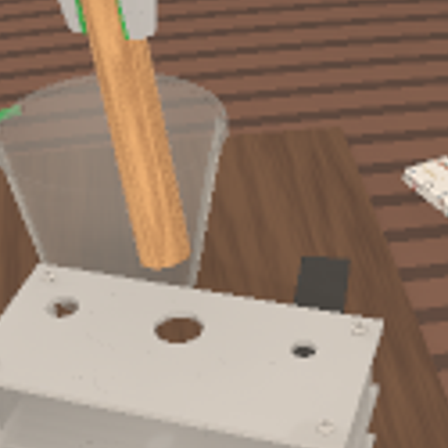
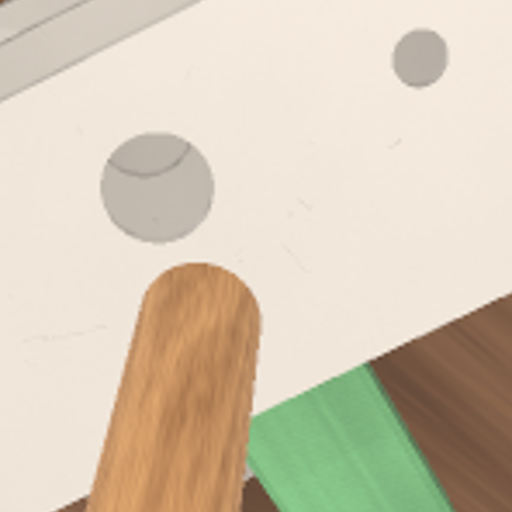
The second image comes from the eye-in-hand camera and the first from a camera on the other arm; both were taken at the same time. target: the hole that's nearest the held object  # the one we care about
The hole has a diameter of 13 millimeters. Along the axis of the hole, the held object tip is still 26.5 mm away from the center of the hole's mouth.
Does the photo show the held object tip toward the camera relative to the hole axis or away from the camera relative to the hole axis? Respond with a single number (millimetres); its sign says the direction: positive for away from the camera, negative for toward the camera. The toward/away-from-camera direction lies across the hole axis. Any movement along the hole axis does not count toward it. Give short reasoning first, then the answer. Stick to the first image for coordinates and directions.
The first image: leading end at (165, 254), hole at (178, 327)
The second image: leading end at (200, 320), hole at (157, 189)
Let g be the gap along the axis, d the offset away from the first image's camera, and s the offset to the right in the first image
s ≈ -2.0 mm
In the first image it looks 17.4 mm out along the axis: 0.77 g + 0.64 d = 17.4
In the second image it looks 13.5 mm out along the axis: 0.34 g - 0.75 d - 0.57 s = 13.5
Solving: g = 26.4 mm, d = -4.5 mm
So: -4.5

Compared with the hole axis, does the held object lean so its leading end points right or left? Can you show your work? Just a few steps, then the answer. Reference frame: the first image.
Leading end at (165, 254)
50 mm back along its center line: (122, 59)
If it were straight, that would be at (151, 66)
The difference has a component of 28.8 px left
At about 4.57 px/mm, that's 28.8 / 4.57 = 6.3 mm
Its rear end leans asin(6.3 / 50) = 7° that way, so its leading end points right
So: Right

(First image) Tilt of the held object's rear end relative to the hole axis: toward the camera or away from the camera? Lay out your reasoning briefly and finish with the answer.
If it were straight, the held object would be seen about 54° from end-on
It's seen about 62° from end-on
Its rear end leans 62 - 54 = 8° away from the camera, so its leading end points toward the camera
So: Away
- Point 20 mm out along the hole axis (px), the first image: (174, 264)
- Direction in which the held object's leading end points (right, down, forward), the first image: [0.14, 0.83, 0.54]
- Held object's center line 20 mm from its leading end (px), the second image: (183, 410)
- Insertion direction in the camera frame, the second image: [-0.19, -0.58, 0.80]
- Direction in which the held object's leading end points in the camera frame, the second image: [-0.01, -0.59, 0.81]
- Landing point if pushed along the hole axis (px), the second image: (177, 227)
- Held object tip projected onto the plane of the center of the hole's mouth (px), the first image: (172, 339)

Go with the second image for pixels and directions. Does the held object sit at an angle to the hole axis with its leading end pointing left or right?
Right
